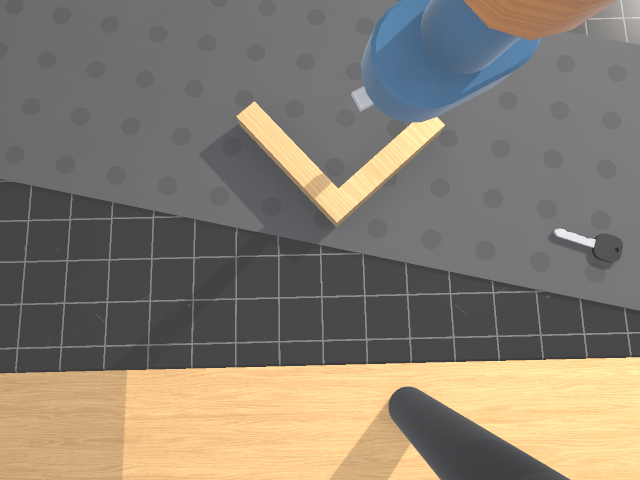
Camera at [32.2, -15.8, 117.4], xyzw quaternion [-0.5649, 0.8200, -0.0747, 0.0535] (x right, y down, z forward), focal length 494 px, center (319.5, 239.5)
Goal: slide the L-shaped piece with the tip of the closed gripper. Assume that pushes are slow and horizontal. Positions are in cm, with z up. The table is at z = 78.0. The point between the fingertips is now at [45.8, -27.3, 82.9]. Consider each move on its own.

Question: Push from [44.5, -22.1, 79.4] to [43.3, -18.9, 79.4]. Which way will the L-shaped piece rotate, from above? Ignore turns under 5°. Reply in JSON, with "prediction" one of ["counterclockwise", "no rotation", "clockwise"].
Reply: {"prediction": "no rotation"}

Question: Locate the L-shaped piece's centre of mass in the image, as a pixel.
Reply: [338, 162]

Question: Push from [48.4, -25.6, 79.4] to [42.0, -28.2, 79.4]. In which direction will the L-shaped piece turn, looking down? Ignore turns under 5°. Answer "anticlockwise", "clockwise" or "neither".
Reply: clockwise

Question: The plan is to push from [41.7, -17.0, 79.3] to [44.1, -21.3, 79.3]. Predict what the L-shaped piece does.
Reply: It slides along with almost no turn.

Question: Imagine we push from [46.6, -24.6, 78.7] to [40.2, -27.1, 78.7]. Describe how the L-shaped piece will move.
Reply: It slides, and turns clockwise by about 25° (seen from above).

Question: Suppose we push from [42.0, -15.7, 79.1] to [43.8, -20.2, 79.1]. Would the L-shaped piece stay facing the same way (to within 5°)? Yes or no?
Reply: Yes

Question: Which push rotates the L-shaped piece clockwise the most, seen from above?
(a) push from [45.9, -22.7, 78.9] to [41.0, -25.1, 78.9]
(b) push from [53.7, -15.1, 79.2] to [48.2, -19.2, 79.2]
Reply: (a)

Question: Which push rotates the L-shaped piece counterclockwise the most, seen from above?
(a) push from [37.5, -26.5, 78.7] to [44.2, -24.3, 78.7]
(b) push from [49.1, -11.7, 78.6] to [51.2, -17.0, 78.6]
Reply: (a)

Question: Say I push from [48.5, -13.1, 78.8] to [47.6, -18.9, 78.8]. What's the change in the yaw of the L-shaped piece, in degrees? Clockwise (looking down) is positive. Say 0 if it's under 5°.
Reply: 16
